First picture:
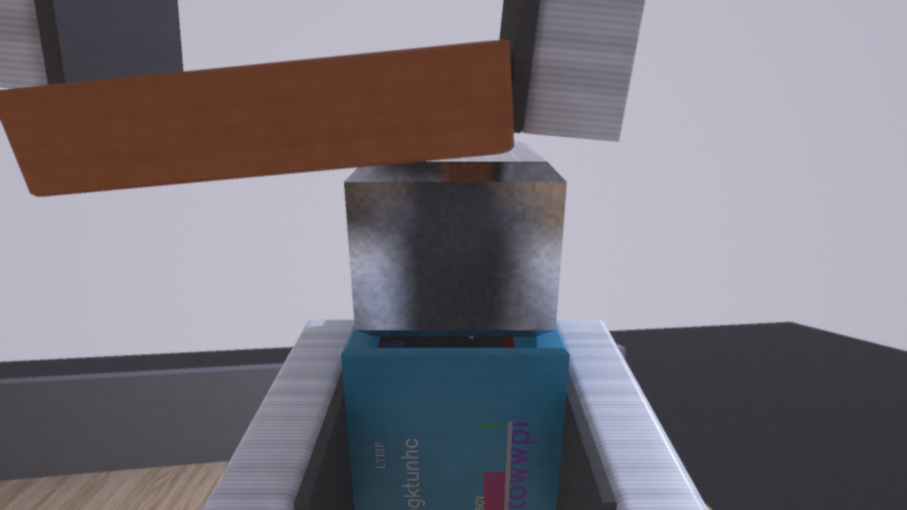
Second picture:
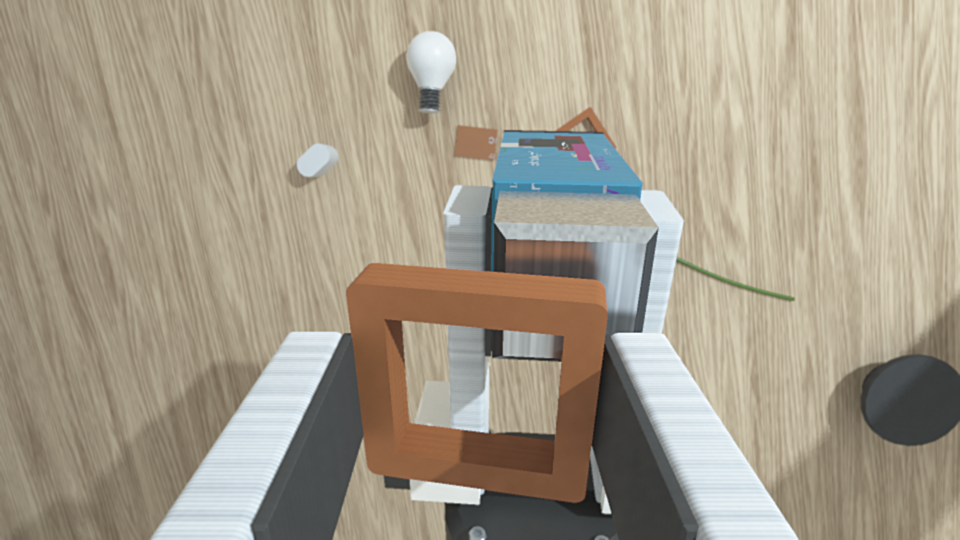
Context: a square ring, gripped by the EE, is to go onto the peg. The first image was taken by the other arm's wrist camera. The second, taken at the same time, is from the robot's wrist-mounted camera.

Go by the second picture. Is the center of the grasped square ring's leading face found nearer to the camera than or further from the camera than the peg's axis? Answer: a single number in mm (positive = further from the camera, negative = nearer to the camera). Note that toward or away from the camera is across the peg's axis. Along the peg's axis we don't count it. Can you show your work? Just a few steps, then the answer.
The second picture: leading end at (480, 371), peg at (570, 303)
The first picture: leading end at (326, 143), peg at (455, 150)
Let g be the gap along the axis, d the offset away from the second picture's camera, and s the offset to the right in the second picture
s ≈ -14.8 mm
In the second picture it looks 9.2 mm out along the axis: 0.46 g + 0.87 d + 0.16 s = 9.2
In the first picture it looks 0.7 mm out along the axis: 0.99 g - 0.12 d = 0.7
Solving: g = 2.2 mm, d = 12.1 mm
So: 12.1
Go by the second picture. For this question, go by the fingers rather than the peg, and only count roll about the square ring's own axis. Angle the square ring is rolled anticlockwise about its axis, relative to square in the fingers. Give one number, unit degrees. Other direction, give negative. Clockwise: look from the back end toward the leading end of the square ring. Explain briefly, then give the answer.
Across its leading end, its midline runs from (374, 359) to (594, 383)
Square in the fingers, that would run from (374, 359) to (594, 383)
So it's rolled about 0°
So: 0
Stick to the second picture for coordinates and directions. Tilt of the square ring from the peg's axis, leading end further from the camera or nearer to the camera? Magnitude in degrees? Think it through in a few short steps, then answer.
If it were straight, the square ring would be seen about 35° from end-on
It's seen about 37° from end-on
Its back end leans 37 - 35 = 2° further from the camera, so its leading end points nearer to the camera
So: Nearer, 2°
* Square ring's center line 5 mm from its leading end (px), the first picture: (317, 96)
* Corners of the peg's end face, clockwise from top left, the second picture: (506, 238), (646, 243), (629, 361), (502, 355)
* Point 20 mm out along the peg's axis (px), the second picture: (582, 375)
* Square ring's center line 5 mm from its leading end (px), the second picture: (475, 389)
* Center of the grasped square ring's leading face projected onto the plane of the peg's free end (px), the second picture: (481, 363)
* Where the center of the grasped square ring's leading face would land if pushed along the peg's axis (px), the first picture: (327, 164)
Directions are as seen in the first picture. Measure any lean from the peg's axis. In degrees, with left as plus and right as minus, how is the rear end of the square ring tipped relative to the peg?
+5°
